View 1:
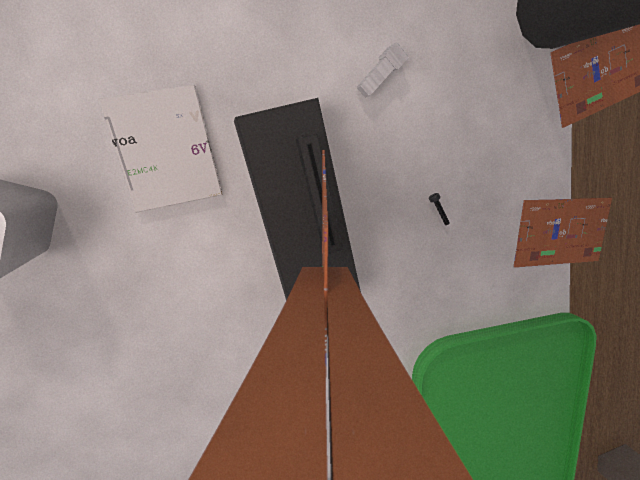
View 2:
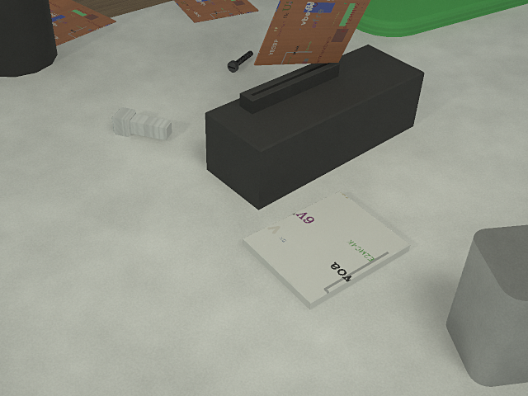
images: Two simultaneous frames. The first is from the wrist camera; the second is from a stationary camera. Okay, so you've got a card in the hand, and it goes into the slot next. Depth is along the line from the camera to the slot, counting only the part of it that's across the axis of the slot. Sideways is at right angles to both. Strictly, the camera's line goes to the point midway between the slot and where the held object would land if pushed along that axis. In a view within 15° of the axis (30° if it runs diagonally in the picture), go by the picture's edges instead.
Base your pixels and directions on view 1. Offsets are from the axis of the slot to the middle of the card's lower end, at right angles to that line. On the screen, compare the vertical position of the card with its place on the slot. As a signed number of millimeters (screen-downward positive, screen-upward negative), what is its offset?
+2.6 mm
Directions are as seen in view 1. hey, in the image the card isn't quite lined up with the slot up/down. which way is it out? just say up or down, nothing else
down
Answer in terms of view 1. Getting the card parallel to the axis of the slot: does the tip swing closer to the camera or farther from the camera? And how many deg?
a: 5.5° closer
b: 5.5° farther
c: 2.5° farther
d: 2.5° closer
a
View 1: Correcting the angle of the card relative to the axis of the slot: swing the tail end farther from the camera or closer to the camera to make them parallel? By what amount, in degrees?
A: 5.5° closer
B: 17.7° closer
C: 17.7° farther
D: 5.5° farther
D
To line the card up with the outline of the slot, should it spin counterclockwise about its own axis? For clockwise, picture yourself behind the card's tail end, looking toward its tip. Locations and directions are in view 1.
yes
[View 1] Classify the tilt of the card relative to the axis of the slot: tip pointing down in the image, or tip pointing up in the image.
up
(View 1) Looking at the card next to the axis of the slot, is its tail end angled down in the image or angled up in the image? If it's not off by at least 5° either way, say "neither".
down
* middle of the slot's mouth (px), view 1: [322, 197]
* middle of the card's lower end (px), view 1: [323, 203]
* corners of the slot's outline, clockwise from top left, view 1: [308, 145], [311, 144], [335, 244], [331, 245]
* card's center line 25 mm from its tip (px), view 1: [323, 224]
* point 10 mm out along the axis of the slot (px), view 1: [327, 200]
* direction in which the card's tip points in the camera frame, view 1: [0.00, -0.46, 0.89]
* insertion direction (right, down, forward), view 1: [-0.24, -0.25, 0.94]
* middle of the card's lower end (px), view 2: [297, 63]
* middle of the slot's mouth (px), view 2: [291, 77]
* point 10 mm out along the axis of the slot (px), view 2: [293, 60]
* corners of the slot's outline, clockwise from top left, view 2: [251, 93], [326, 61], [329, 63], [253, 94]
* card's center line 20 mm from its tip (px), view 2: [312, 32]
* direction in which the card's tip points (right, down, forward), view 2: [-0.33, 0.65, 0.69]
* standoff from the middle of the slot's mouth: 8.5 mm
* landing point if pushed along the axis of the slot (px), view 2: [296, 78]
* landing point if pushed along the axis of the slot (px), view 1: [319, 201]
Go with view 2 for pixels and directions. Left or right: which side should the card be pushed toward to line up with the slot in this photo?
left
